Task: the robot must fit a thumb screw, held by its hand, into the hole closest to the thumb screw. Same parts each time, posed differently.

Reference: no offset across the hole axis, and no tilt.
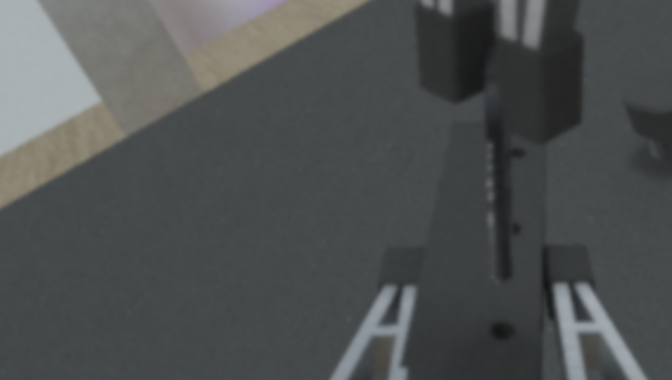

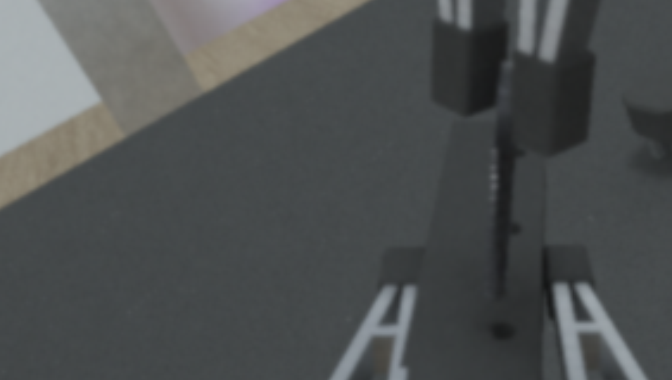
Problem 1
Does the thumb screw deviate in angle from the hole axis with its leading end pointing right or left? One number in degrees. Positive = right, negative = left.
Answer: -4
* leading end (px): x=495, y=294

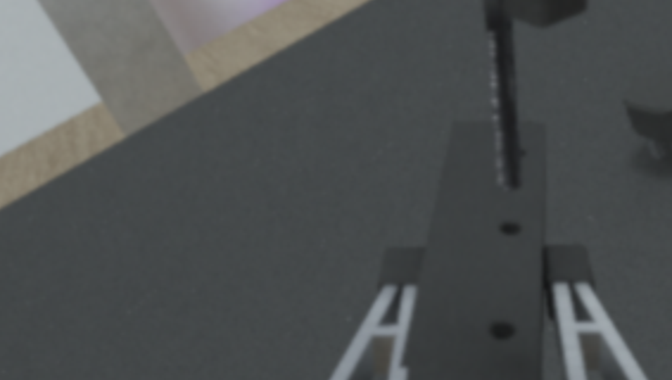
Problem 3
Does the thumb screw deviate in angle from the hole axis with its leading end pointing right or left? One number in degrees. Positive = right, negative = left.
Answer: +2
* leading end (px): x=510, y=183
